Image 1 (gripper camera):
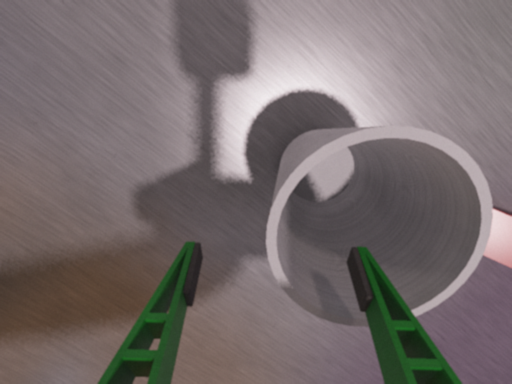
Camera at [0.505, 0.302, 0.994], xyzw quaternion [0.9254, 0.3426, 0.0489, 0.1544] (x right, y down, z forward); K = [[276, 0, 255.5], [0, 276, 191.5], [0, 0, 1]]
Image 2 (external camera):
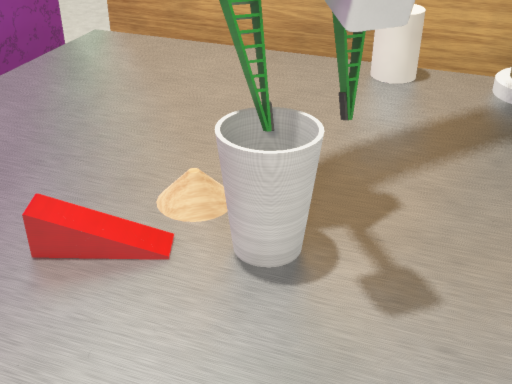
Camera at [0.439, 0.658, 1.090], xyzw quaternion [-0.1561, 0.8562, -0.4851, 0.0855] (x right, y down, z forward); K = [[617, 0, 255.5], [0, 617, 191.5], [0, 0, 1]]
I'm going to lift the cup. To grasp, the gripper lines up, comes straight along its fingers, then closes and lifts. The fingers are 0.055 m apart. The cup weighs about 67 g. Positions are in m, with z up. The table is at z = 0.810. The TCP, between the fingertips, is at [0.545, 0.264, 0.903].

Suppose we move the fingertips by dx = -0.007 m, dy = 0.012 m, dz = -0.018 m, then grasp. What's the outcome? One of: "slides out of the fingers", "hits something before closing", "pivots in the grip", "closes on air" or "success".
success

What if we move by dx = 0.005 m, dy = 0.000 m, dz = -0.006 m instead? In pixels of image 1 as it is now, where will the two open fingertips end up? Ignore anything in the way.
[214, 248] and [351, 252]
